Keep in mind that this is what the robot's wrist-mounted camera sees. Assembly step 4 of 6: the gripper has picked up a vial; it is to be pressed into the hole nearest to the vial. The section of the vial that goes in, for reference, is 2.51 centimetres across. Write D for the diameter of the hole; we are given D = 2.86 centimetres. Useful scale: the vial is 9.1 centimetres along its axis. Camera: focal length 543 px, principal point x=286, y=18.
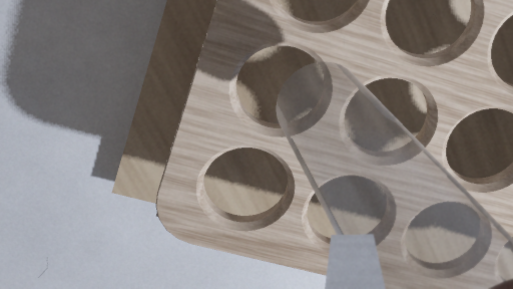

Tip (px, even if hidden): x=318, y=102
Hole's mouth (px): x=281, y=90
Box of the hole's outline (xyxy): [235, 47, 326, 131]
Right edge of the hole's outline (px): x=325, y=81
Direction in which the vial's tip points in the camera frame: [-0.25, -0.27, 0.93]
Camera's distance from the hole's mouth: 17.2 cm
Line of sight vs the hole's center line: 24°
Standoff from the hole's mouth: 18 mm
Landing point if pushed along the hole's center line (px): x=311, y=78
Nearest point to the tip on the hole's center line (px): x=284, y=116
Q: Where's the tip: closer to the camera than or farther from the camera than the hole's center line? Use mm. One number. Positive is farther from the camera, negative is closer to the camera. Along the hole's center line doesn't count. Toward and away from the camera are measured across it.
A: -2
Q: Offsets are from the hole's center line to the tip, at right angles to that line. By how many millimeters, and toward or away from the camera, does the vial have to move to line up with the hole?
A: 2 mm away from the camera.
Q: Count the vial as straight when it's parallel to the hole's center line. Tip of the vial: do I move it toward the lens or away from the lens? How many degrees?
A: Away from the lens, 2°
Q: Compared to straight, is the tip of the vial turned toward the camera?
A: Yes
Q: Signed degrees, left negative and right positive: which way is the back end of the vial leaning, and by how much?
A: +10°
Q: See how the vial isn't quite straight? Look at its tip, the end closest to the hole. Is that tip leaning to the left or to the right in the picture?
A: Left
